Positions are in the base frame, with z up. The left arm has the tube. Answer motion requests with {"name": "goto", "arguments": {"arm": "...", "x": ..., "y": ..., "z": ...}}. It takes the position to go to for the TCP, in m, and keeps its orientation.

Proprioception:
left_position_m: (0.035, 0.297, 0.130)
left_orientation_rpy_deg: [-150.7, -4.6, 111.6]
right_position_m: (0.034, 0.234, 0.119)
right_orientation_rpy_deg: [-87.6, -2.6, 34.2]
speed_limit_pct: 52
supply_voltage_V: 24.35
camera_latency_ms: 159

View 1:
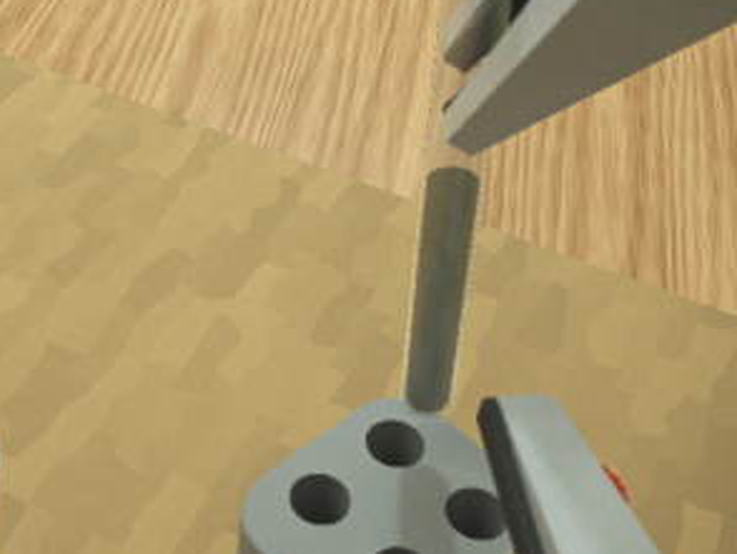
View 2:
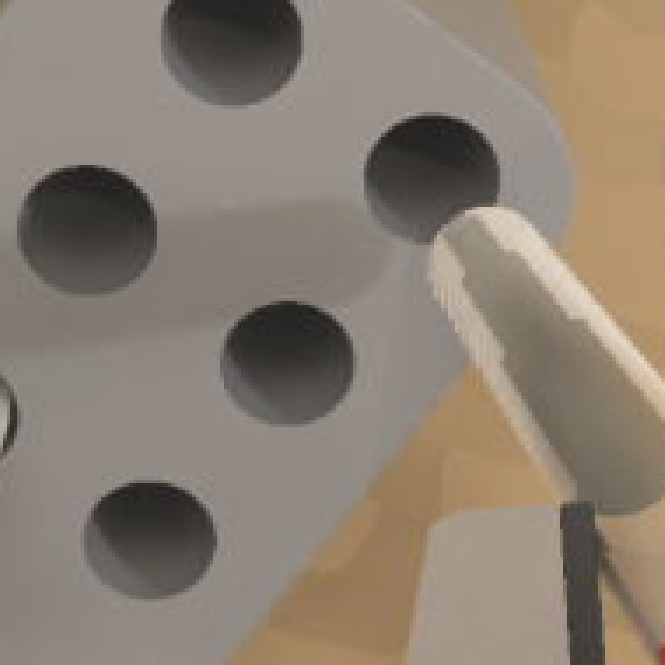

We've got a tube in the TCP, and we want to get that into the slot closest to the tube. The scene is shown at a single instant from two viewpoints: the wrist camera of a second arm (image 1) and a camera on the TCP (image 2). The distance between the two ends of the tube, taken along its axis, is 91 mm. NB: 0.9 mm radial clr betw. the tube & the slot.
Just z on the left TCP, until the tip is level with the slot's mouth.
{"name": "goto", "arguments": {"arm": "left", "x": 0.035, "y": 0.297, "z": 0.120}}

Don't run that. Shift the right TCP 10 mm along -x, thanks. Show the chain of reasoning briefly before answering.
Now at (0.034, 0.234, 0.119)
Move by (-0.010, 0.000, 0.000)
x: 0.034 - 0.010 = 0.024
y: 0.234 + 0.000 = 0.234
z: 0.119 + 0.000 = 0.119
Answer: {"name": "goto", "arguments": {"arm": "right", "x": 0.024, "y": 0.234, "z": 0.119}}
